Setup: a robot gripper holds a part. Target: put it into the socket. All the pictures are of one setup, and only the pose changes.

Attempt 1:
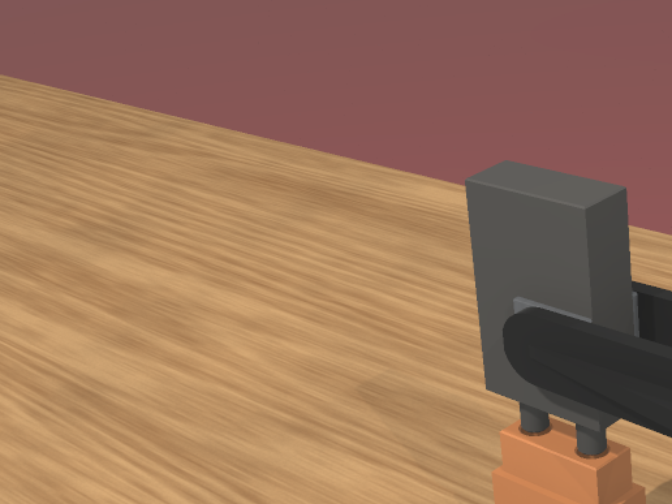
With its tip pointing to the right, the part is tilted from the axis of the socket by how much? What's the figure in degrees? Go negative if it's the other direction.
0

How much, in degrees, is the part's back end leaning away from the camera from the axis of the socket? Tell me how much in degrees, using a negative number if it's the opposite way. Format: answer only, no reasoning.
0

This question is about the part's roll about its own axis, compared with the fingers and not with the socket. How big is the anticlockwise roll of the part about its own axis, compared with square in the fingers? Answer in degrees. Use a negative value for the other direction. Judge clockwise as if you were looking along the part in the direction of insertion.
0

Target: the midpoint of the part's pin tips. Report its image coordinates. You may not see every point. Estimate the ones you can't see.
(563, 437)

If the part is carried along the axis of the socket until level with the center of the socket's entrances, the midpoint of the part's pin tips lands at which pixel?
(563, 438)

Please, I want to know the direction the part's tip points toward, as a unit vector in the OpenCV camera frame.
[0.13, 0.90, 0.41]

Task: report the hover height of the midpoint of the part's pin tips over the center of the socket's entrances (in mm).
0 mm

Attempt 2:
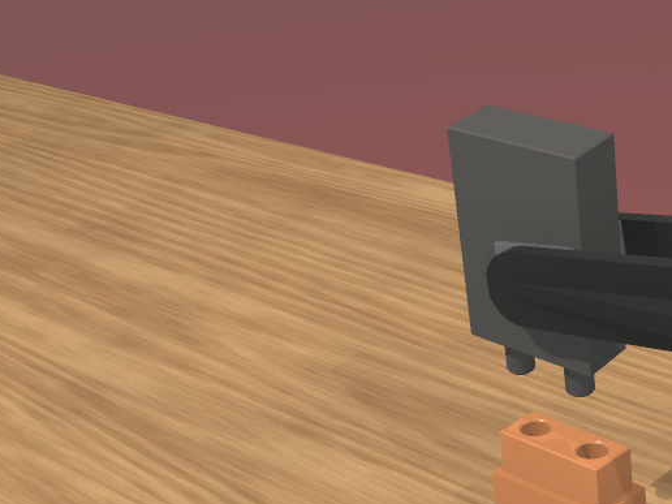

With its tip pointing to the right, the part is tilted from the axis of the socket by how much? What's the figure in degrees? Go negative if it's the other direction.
0

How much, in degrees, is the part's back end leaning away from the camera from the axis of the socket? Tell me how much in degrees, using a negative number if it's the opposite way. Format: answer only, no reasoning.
-5

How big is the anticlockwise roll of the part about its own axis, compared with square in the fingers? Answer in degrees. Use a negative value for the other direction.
0

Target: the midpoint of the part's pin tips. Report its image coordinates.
(550, 379)

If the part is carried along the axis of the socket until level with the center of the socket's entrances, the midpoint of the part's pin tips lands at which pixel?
(554, 426)

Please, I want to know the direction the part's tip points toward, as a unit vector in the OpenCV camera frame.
[0.15, 0.86, 0.49]

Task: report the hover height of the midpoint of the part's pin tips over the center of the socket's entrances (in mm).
13 mm

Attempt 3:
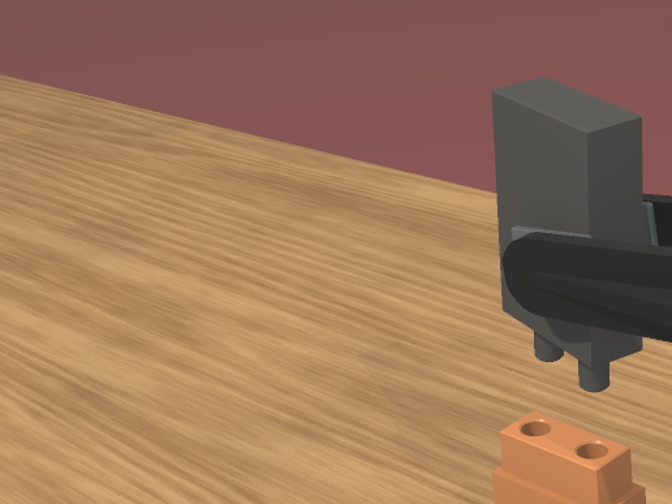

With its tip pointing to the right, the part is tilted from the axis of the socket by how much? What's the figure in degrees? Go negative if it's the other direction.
-2

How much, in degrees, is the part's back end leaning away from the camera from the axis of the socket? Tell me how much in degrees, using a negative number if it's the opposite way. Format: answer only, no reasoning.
-1

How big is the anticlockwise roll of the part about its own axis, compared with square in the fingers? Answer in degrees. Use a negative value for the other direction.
-14

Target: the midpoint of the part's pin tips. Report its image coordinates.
(571, 370)

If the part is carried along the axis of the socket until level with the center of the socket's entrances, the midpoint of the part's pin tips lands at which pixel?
(576, 443)

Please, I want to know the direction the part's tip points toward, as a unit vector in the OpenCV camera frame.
[0.10, 0.89, 0.44]

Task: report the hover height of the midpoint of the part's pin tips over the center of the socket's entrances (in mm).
19 mm
